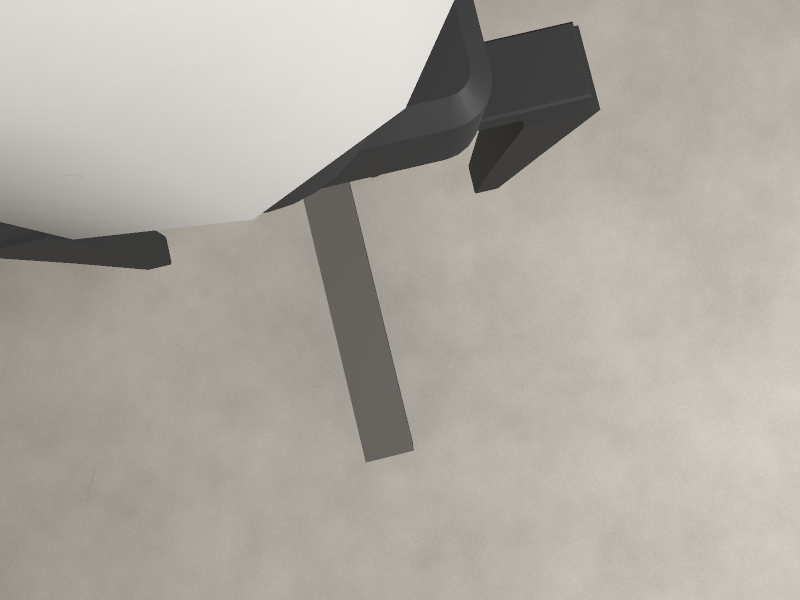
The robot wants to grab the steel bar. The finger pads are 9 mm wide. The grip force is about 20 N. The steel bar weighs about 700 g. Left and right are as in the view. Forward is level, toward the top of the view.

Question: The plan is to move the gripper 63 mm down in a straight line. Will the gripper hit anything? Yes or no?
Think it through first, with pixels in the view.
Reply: Path of the gripper's tip: (321, 215) to (338, 245)
Height above the table: 104 mm to 40 mm
Nothing is in the way.
Answer: No
